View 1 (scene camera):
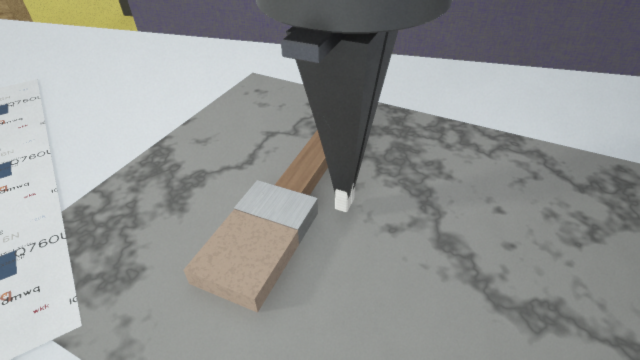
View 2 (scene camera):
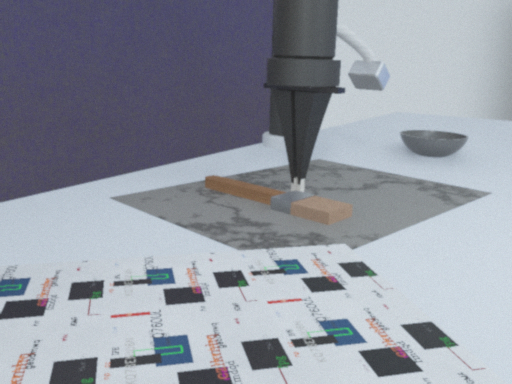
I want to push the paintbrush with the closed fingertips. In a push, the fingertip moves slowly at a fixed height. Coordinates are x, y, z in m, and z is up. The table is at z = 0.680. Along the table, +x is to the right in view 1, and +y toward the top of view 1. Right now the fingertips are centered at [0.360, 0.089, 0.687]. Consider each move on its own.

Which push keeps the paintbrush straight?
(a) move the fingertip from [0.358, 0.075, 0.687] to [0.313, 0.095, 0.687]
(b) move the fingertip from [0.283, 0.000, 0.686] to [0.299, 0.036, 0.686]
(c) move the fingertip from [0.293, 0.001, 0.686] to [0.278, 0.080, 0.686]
(b)

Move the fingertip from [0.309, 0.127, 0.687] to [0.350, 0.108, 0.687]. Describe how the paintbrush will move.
It slides, and turns clockwise by about 20° (seen from above).

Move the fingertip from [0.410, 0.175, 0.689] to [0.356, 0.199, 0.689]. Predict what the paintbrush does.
It slides, and turns counterclockwise by about 10° (seen from above).
